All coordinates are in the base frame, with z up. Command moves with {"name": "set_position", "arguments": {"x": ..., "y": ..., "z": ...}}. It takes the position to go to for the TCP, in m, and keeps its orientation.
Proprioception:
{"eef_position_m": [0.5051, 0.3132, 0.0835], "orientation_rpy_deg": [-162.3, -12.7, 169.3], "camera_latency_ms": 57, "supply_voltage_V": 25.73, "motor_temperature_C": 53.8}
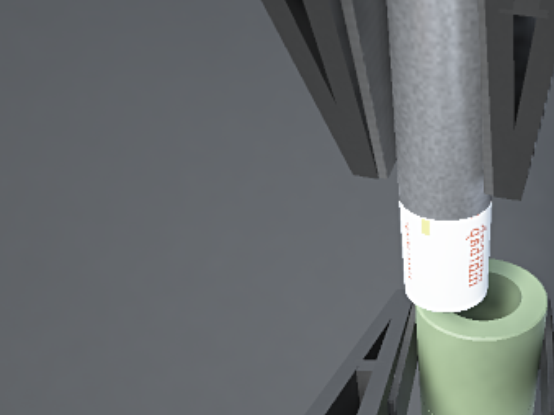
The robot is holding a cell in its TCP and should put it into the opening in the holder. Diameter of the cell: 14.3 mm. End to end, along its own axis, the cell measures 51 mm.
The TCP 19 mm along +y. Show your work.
Now at [0.5051, 0.3132, 0.0835]
Move by [0.0000, 0.0190, 0.0000]
x: 0.5051 + 0.0000 = 0.5051
y: 0.3132 + 0.0190 = 0.3322
z: 0.0835 + 0.0000 = 0.0835
So: {"name": "set_position", "arguments": {"x": 0.5051, "y": 0.3322, "z": 0.0835}}
